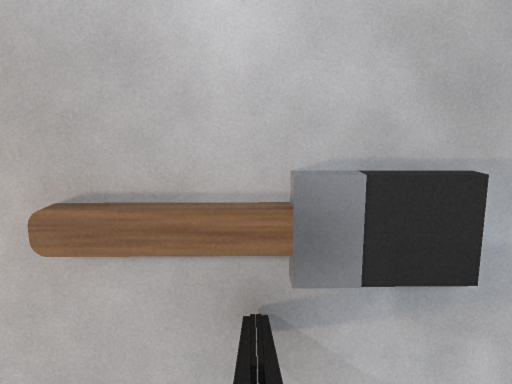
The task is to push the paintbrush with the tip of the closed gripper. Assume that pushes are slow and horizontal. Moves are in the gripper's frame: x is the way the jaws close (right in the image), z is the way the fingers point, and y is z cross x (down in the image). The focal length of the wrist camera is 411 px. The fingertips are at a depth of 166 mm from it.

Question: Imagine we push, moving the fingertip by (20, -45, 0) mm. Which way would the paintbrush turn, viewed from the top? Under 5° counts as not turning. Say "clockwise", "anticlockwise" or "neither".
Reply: neither
